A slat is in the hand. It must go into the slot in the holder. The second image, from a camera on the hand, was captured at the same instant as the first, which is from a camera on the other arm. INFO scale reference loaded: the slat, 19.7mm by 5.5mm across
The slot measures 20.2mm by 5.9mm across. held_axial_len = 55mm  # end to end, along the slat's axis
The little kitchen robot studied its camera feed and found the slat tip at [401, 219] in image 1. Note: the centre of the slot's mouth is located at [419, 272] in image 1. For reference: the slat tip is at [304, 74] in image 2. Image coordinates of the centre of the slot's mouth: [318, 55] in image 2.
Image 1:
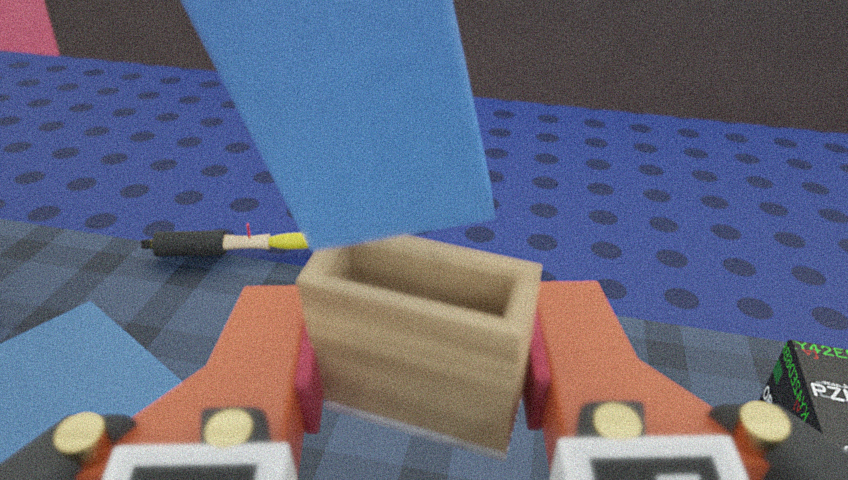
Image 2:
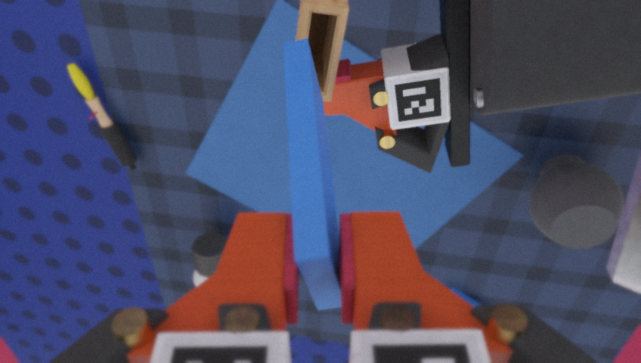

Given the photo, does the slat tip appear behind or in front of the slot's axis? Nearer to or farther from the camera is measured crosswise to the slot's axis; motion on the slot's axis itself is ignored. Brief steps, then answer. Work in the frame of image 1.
Image 1: tip at [401, 219], slot at [419, 272]
Image 2: tip at [304, 74], slot at [318, 55]
Let g be the gap along the axis, d the offset away from image 1's camera, and s the offset to the right in image 1
s ≈ -1.7 mm
In image 1 it looks 5.8 mm out along the axis: 0.69 g + 0.72 d + 0.01 s = 5.8
In image 2 it looks -3.3 mm across the axis (right is positive): -0.98 d - 0.22 s = -3.3
Solving: g = 4.5 mm, d = 3.7 mm
Answer: Behind
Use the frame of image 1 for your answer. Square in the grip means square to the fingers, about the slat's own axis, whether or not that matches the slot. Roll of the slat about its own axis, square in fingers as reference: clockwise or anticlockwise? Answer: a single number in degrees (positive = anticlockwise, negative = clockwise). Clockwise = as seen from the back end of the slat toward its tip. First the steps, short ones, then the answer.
Across its tip, its midline runs from [314, 234] to [492, 202]
Square in the fingers, that would run from [317, 223] to [492, 214]
So it's rolled about 10° anticlockwise
Answer: 10
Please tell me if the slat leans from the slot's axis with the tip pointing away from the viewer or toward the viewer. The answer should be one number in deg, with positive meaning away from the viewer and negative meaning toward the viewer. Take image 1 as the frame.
1
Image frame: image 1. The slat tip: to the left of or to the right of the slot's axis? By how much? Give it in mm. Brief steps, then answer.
Tip at [401, 219], slot at [419, 272]
Gap along the axis ≈ 4.6 mm
Pushed straight in, it lands at [403, 249]
Its miss has a component of 15.0 px to the left
Scale that way ≈ 9.06 px/mm
Offset = 15.0 / 9.06 = 1.7 mm
Answer: Left, 1.7 mm
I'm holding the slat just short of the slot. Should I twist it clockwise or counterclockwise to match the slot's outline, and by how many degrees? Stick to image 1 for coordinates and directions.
Clockwise, 19 degrees.
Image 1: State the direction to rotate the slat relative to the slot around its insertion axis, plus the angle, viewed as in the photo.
clockwise, 19°
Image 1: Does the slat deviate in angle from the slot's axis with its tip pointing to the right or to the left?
Right
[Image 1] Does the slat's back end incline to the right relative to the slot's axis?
No
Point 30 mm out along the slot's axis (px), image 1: [409, 1]
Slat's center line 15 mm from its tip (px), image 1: [360, 103]
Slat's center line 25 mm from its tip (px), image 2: [311, 153]
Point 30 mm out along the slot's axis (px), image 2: [319, 126]
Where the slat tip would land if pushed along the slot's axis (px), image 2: [304, 65]
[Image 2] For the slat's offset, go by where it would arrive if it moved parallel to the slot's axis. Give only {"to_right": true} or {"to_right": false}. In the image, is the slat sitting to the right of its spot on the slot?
{"to_right": false}
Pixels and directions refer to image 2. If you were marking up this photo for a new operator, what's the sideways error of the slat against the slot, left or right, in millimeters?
Left, 3.2 mm
